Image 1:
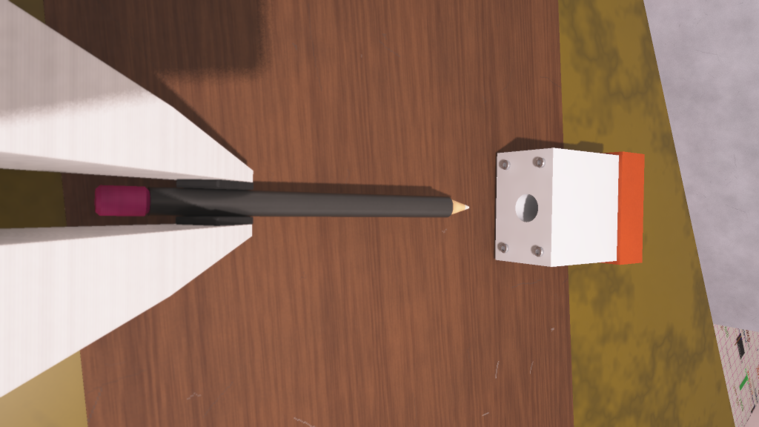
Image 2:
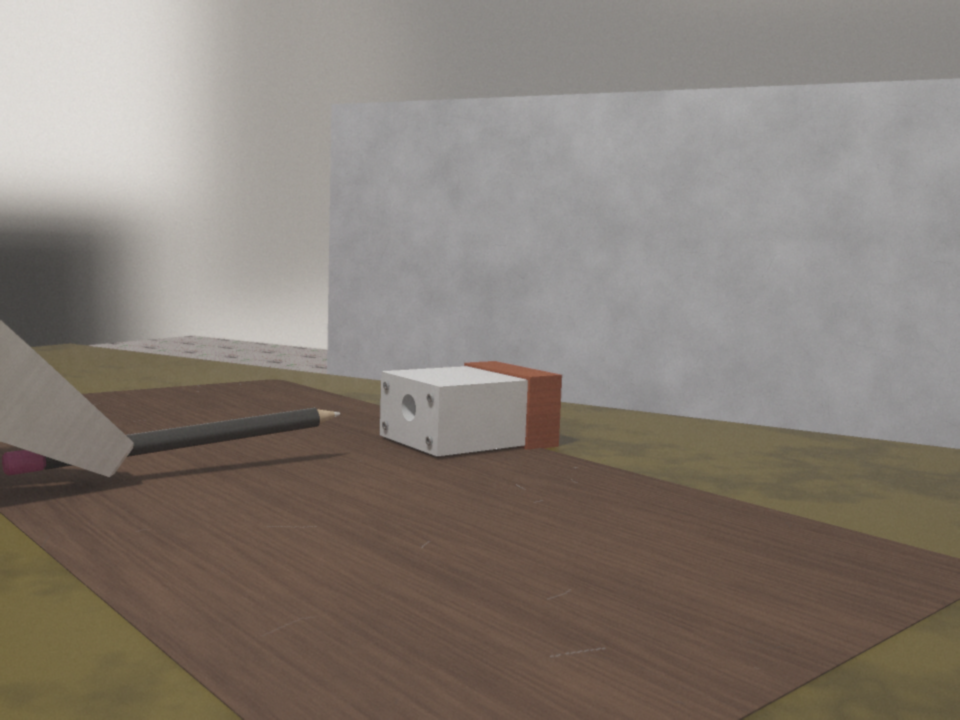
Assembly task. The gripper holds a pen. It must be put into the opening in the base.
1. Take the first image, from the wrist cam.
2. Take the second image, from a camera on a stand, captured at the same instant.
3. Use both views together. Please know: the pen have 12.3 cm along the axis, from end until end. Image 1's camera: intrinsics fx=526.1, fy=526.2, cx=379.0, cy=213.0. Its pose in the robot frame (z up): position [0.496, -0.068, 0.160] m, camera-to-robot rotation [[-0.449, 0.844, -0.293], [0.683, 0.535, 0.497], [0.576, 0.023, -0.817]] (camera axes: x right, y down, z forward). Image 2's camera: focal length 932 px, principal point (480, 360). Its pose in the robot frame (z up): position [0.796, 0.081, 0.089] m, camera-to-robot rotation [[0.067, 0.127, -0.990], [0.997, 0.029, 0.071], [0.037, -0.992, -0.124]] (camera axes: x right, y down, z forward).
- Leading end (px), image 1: (468, 207)
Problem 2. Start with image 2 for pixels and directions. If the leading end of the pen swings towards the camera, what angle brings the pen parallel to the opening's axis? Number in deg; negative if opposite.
-1
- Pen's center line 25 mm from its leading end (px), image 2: (282, 422)
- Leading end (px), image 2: (339, 413)
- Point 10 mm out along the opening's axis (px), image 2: (388, 409)
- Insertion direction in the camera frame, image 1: [0.82, 0.00, 0.58]
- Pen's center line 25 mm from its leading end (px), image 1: (414, 206)
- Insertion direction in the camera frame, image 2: [0.81, -0.04, 0.59]
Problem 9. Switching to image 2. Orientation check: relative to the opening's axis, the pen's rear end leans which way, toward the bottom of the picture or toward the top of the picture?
Down
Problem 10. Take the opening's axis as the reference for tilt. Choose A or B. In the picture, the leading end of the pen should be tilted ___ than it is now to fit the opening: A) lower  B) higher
A
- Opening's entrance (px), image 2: (408, 407)
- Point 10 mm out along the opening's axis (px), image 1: (510, 207)
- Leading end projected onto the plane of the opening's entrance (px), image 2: (408, 407)
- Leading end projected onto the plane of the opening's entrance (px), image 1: (526, 207)
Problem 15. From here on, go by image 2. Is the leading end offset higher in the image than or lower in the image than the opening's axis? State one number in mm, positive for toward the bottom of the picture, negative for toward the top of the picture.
0.1
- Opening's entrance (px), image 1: (526, 208)
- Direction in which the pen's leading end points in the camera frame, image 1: [0.85, 0.01, 0.53]
